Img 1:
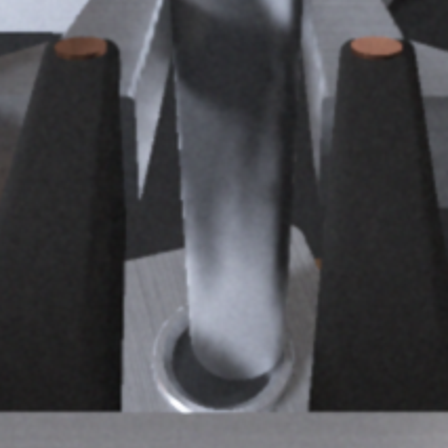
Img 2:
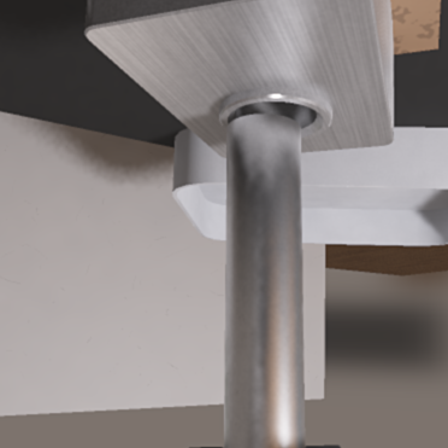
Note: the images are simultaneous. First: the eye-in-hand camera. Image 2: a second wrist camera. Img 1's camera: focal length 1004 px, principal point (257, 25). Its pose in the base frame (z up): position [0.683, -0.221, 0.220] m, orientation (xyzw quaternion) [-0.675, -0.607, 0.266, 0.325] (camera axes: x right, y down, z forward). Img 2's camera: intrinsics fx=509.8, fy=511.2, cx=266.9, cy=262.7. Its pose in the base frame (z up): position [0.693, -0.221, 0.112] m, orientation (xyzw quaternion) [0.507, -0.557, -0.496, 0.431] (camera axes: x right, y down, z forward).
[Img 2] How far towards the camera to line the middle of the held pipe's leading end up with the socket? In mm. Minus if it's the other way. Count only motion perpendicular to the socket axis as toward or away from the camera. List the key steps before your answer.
Img 2: tip at (263, 130), socket at (275, 122)
Img 1: tip at (238, 336), socket at (223, 353)
Let g be the gap along the axis, d the offset away from img 2's camera, and s the offset to the right in img 2
s ≈ -2.5 mm
In img 2 it looks 1.6 mm out along the axis: 0.92 g + 0.39 d = 1.6
In img 1 it looks 2.9 mm out along the axis: 0.52 g + 0.85 d = 2.9
Solving: g = 0.4 mm, d = 3.2 mm
Final answer: +3.2
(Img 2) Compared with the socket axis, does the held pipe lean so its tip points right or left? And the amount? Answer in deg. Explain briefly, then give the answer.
Tip at (263, 130)
50 mm back along its center line: (264, 362)
If it were straight, that would be at (258, 362)
The difference has a component of 6.3 px right
At about 4.87 px/mm, that's 6.3 / 4.87 = 1.3 mm
Its tail end leans asin(1.3 / 50) = 1° that way, so its tip points left
Final answer: Left, 1°
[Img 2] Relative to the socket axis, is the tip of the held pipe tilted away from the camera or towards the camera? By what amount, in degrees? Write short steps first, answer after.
If it were straight, the held pipe would be seen about 68° from end-on
It's seen about 67° from end-on
Its tail end leans 68 - 67 = 1° towards the camera, so its tip points away from the camera
Final answer: Away, 1°
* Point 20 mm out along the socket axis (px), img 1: (225, 283)
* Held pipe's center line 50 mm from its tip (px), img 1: (237, 138)
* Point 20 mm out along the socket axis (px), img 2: (273, 214)
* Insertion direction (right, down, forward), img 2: [0.02, -0.99, 0.14]
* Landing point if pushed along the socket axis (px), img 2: (263, 128)
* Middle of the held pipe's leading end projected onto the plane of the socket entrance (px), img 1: (238, 337)
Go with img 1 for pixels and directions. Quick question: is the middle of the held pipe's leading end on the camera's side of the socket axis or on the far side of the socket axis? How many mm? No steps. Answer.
Far side, 3.2 mm
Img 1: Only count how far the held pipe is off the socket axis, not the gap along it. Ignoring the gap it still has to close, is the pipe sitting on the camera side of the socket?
No
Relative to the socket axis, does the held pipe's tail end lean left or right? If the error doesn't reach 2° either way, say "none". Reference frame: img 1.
none
